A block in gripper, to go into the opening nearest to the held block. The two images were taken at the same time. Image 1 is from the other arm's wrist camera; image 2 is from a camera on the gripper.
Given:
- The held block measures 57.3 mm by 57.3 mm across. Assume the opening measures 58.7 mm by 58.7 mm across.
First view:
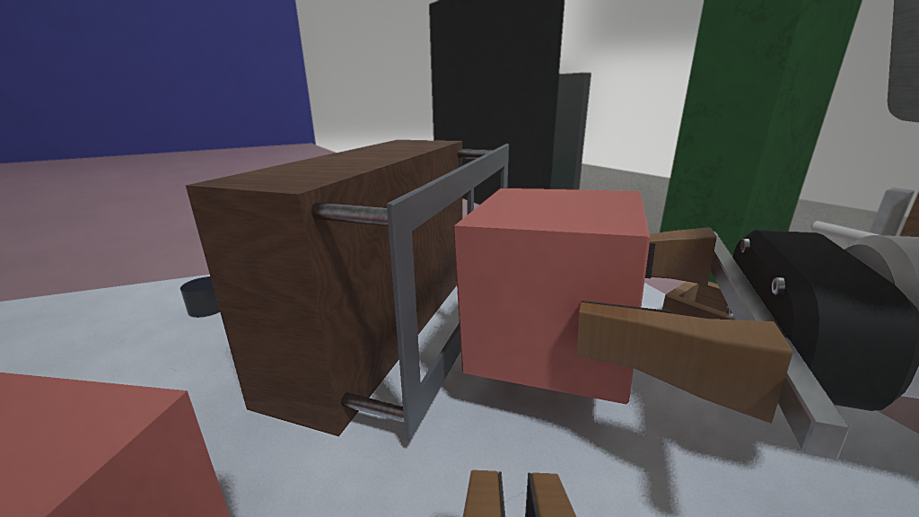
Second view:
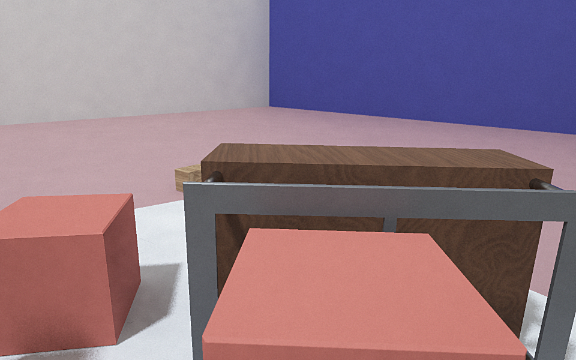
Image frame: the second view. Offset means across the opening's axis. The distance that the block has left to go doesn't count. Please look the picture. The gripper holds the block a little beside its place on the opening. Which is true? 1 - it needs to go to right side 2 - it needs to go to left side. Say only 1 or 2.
2
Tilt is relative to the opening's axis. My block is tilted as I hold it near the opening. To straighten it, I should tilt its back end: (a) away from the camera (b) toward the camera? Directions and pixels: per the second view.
a
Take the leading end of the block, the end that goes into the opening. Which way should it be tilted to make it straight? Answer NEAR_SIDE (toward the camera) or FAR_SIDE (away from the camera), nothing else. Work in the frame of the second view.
NEAR_SIDE
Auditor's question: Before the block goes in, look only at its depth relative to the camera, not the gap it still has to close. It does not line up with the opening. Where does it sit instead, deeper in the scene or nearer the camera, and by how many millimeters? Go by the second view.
Deeper in the scene, 1.9 mm
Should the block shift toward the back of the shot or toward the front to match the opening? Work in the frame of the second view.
Toward the front
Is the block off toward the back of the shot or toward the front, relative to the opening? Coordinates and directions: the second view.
Toward the back
